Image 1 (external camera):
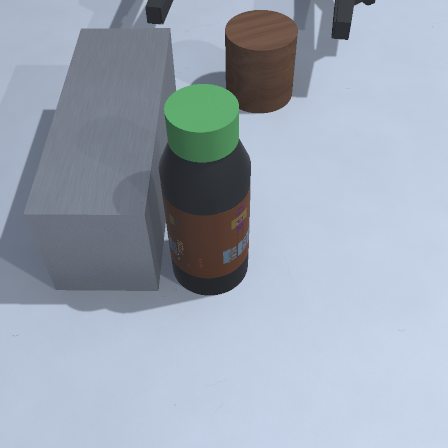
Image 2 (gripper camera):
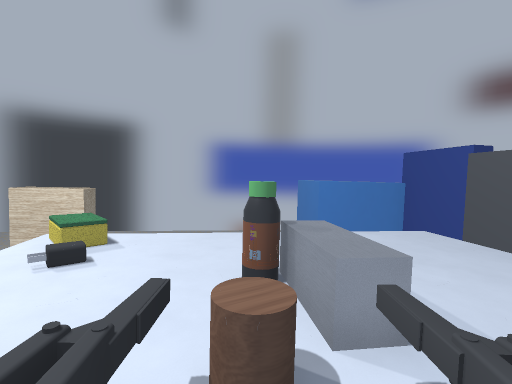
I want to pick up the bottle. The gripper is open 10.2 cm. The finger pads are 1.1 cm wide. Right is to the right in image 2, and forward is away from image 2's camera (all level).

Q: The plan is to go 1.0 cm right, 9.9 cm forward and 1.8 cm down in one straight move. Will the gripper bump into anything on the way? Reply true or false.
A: true
